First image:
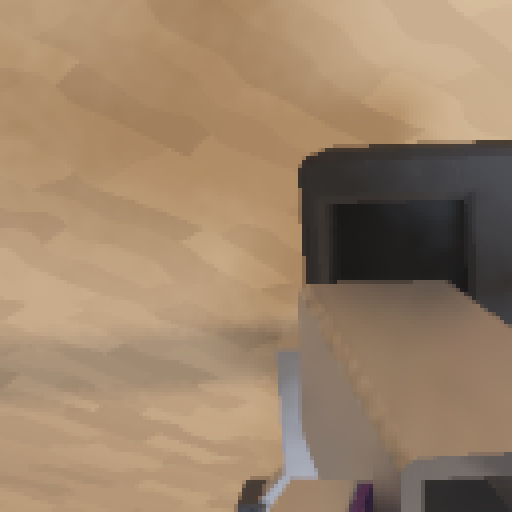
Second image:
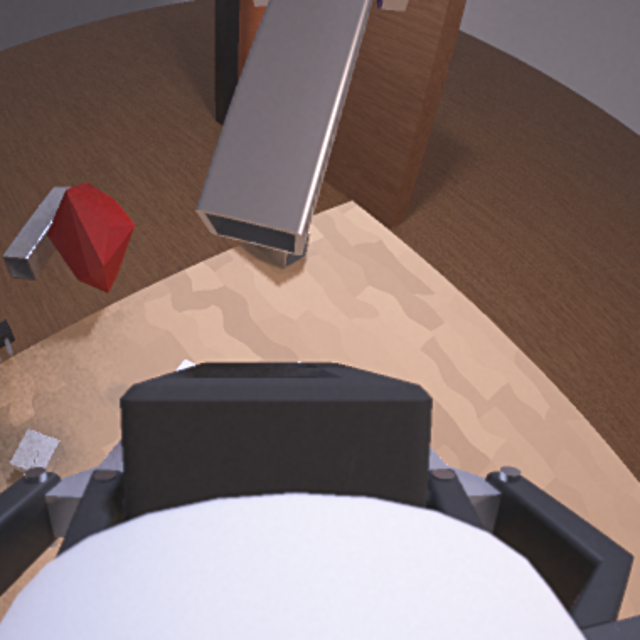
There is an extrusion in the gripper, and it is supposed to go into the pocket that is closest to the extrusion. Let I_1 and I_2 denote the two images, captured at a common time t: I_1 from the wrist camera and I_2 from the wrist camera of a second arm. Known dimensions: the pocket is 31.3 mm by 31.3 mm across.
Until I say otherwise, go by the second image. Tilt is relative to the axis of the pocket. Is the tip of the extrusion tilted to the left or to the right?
The tip is tilted to the left.

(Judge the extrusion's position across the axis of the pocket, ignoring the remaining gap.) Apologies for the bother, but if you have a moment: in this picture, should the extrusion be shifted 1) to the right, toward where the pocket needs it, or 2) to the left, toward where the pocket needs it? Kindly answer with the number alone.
1

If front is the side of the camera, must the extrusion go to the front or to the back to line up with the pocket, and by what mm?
To the back, 10.5 mm.
